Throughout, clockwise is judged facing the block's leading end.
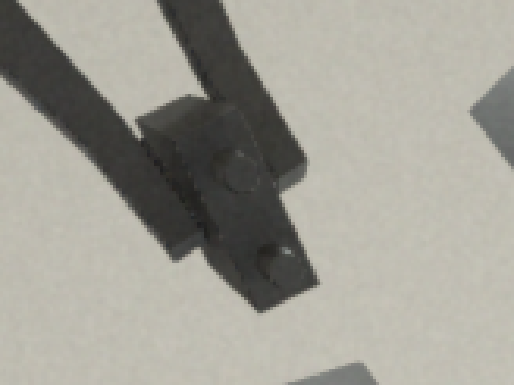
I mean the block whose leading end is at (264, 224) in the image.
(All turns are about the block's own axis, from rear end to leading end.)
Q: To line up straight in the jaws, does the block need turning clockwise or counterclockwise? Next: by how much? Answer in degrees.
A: 6.8° counterclockwise
